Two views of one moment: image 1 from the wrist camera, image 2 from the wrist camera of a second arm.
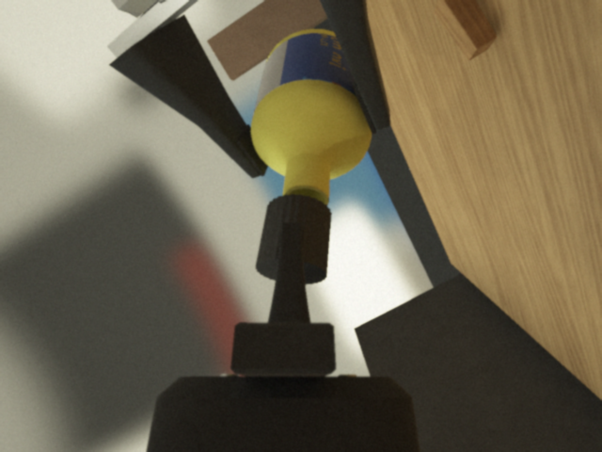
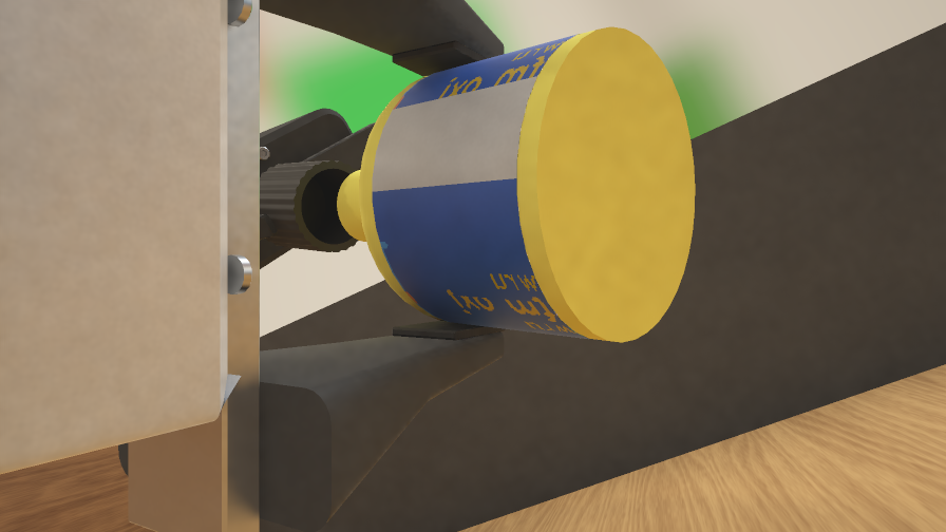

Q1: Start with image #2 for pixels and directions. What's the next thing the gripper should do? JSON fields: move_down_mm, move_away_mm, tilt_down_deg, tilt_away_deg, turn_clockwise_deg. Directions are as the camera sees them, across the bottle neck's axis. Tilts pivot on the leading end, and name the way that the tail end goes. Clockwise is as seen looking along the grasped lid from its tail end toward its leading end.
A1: {"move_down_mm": 0.4, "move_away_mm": 4.3, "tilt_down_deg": 3, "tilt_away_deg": -2, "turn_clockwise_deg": 0}
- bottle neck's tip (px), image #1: (305, 200)
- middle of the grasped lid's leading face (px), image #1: (299, 212)
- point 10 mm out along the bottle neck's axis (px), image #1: (304, 220)
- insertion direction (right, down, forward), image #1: [0.07, -0.85, 0.52]
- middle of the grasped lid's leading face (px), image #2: (334, 206)
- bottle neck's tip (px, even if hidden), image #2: (366, 205)
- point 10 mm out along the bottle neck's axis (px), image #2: (345, 207)
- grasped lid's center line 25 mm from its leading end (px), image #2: (290, 205)
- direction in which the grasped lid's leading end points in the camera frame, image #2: [0.72, 0.08, -0.69]
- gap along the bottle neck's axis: 0.91 cm
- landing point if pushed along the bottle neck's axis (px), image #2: (353, 205)
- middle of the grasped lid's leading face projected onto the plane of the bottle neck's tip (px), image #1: (300, 195)
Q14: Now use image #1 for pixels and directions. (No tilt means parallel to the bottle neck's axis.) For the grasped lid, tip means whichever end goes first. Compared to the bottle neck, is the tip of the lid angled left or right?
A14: Right.
